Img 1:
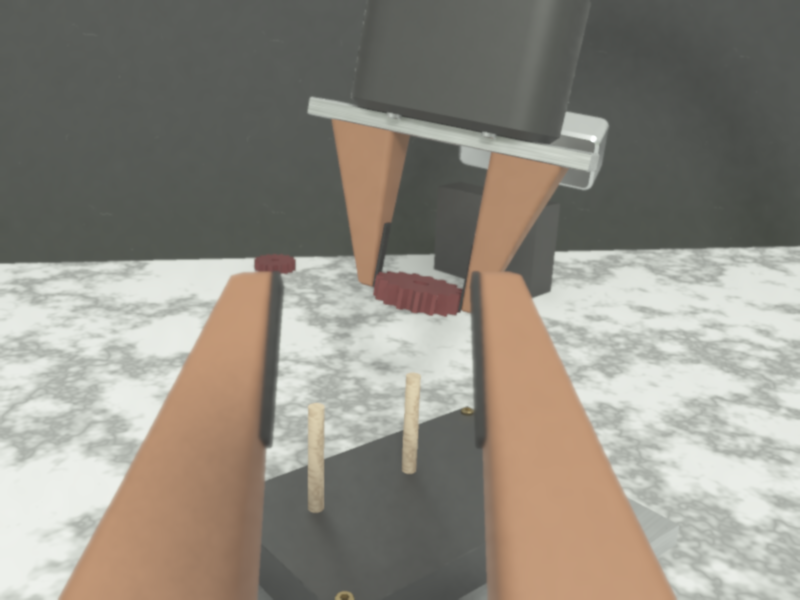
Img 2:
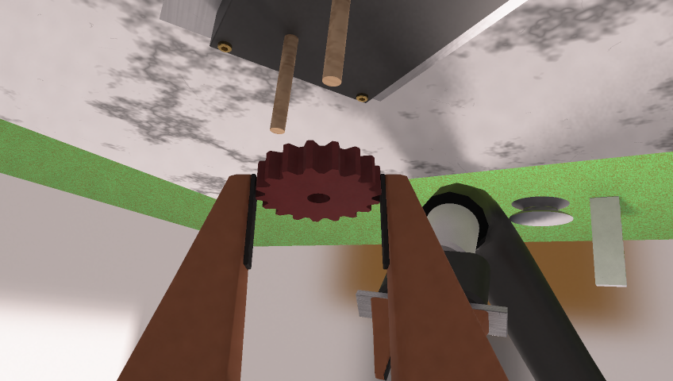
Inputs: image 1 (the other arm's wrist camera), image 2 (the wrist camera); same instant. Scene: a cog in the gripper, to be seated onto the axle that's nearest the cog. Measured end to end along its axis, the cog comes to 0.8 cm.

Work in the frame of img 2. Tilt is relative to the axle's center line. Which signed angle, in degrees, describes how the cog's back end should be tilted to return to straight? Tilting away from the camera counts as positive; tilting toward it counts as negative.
+9°
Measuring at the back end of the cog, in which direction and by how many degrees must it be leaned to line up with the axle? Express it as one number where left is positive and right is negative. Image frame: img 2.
+5°
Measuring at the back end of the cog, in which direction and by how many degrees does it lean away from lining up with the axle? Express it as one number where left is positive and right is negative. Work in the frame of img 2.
-5°
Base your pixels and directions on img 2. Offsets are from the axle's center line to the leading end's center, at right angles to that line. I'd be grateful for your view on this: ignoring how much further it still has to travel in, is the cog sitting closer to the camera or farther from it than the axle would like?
closer
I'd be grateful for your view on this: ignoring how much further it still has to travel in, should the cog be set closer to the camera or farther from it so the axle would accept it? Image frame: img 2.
farther
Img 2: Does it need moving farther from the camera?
Yes.
